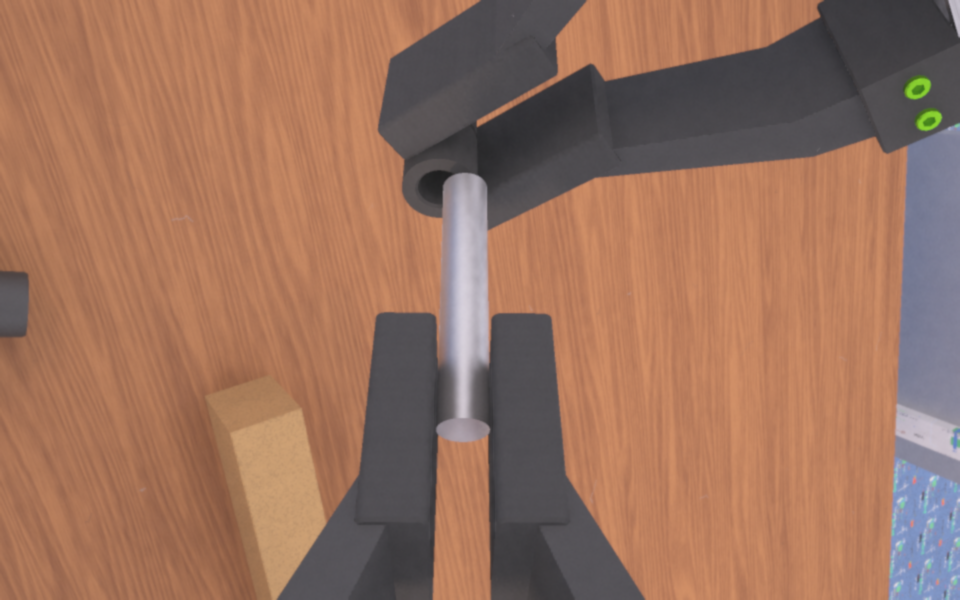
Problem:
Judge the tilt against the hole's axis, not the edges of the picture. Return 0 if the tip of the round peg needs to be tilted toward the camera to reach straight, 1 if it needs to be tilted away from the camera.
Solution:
1
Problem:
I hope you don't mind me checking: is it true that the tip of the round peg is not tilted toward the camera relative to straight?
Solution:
No
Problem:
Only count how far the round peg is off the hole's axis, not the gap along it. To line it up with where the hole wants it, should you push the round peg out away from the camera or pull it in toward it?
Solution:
Push out
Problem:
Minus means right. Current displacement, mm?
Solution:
-4.9 mm
